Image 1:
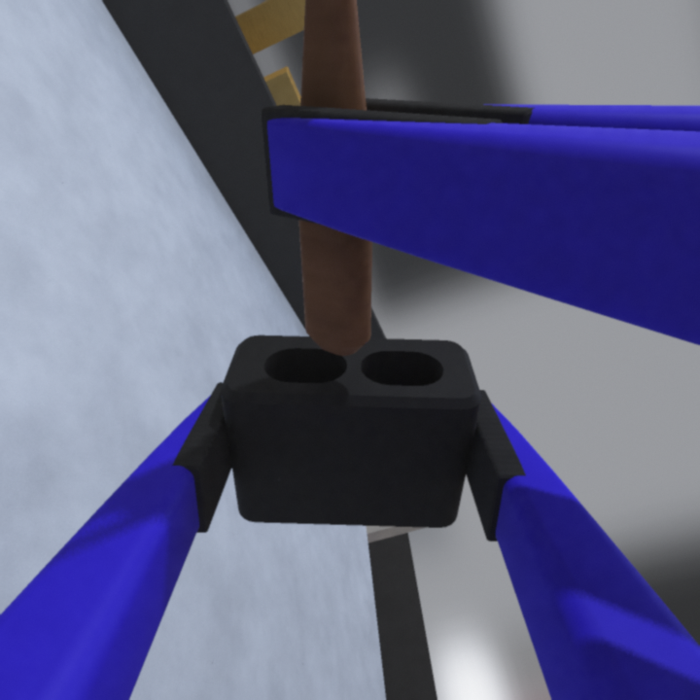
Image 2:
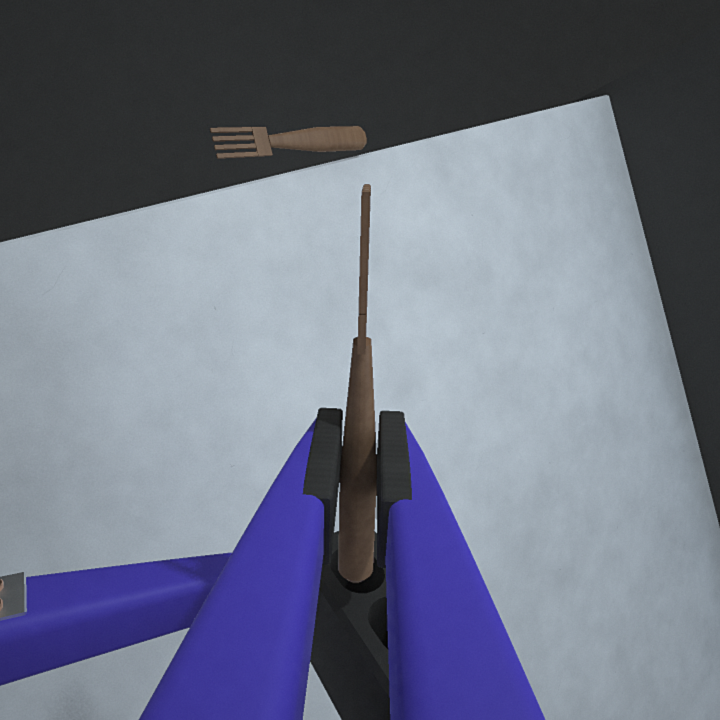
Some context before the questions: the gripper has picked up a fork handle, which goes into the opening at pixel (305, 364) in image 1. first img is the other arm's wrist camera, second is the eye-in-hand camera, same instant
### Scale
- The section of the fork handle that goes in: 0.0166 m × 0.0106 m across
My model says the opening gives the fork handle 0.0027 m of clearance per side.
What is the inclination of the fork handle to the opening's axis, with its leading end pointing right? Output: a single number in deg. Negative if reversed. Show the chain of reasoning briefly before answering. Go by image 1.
Leading end at x=338, y=346
50 mm back along its center line: x=333, y=124
If it were straight, that would be at x=340, y=124
The difference has a component of 6.9 px left
At about 5.26 px/mm, that's 6.9 / 5.26 = 1.3 mm
Its rear end leans asin(1.3 / 50) = 1° that way, so its leading end points right
So: 1
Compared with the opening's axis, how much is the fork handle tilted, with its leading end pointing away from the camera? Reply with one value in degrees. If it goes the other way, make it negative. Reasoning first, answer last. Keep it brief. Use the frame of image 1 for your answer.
Leading end at x=338, y=346
50 mm back along its center line: x=333, y=124
If it were straight, that would be at x=340, y=124
The difference has a component of 0.4 px farther from the camera
At about 0.92 px/mm, that's 0.4 / 0.92 = 0.4 mm
Its rear end leans asin(0.4 / 50) = 0° that way
So: 0
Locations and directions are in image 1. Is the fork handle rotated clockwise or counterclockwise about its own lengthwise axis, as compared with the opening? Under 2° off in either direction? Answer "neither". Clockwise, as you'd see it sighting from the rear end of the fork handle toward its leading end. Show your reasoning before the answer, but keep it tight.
Across its leading end, its midline runs from x=321, y=340 to x=355, y=352
Matched to the opening, that would run from x=317, y=346 to x=358, y=346
So it's rolled about 32° clockwise
So: Clockwise
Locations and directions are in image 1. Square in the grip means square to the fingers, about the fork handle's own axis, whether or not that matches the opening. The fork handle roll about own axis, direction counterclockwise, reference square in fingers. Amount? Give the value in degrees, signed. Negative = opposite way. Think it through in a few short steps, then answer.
Across its leading end, its midline runs from x=321, y=340 to x=355, y=352
Square in the fingers, that would run from x=321, y=340 to x=355, y=352
So it's rolled about 0°
So: 0
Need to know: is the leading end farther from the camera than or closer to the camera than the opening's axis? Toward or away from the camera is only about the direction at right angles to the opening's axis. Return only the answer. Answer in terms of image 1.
Closer
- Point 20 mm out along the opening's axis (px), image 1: x=303, y=297
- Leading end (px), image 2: x=355, y=570
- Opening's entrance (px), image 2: x=356, y=568
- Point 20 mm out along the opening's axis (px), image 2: x=358, y=522
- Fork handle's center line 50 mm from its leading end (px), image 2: x=359, y=432
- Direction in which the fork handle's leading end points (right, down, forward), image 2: [-0.02, 0.92, 0.38]
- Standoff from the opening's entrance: 9.8 mm
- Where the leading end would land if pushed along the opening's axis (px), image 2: x=354, y=593
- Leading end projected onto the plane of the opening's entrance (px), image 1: x=337, y=378
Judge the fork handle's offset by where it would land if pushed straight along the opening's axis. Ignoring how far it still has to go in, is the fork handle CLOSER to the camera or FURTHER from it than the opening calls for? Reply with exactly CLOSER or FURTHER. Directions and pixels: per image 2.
CLOSER
